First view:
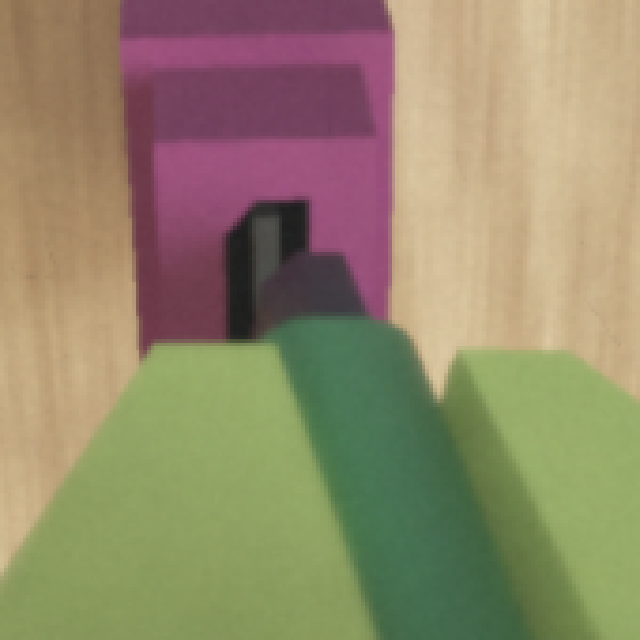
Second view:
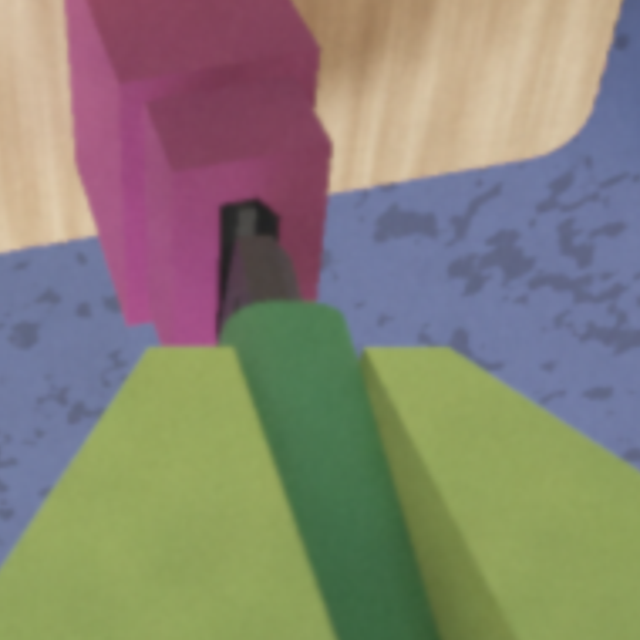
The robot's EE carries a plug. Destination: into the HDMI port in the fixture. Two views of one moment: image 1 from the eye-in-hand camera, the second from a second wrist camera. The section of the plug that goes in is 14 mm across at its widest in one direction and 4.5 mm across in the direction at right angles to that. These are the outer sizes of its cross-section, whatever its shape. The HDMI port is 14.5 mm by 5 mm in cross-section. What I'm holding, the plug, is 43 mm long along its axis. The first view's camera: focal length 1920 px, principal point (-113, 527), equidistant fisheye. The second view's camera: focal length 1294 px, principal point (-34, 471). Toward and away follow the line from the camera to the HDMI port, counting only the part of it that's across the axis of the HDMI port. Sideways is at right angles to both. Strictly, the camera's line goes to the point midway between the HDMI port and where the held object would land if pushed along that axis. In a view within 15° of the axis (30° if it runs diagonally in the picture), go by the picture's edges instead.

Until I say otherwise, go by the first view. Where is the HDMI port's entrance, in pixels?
(268, 308)

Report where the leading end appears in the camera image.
(289, 358)

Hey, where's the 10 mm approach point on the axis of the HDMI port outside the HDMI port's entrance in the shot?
(274, 405)

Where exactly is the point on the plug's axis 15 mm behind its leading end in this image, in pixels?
(339, 521)

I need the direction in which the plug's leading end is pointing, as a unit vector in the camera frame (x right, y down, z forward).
[0.00, -0.61, 0.79]

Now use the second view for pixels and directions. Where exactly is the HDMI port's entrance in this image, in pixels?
(247, 270)

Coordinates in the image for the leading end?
(251, 305)

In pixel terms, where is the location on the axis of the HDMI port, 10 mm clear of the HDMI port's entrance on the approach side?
(282, 351)

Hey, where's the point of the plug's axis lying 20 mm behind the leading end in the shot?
(293, 496)

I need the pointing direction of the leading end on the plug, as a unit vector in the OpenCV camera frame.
[0.00, -0.74, 0.67]

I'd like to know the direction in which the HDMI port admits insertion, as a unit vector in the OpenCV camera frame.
[-0.13, -0.73, 0.67]

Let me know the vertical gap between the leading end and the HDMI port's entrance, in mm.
4.7 mm

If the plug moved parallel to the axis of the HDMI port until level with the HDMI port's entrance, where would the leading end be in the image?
(235, 268)

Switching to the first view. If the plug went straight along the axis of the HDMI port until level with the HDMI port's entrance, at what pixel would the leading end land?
(285, 314)

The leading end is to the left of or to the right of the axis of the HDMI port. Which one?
right

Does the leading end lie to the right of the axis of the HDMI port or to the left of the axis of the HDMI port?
right

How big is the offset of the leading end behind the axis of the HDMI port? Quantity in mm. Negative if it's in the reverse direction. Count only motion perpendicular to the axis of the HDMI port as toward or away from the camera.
+0.5

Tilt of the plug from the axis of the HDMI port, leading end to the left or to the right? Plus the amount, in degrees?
left, 7 degrees

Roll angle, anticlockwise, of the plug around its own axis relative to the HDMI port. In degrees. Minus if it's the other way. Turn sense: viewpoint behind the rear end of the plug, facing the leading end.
-7

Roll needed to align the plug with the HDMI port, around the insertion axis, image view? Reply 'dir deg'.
ccw 7

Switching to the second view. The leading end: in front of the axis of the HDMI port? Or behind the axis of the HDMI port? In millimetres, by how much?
in front, 0.7 mm

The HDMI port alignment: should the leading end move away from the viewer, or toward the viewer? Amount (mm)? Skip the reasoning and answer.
away, 0.7 mm

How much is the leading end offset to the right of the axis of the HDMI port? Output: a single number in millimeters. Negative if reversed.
-0.8

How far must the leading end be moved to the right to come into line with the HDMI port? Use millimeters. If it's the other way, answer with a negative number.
+0.8
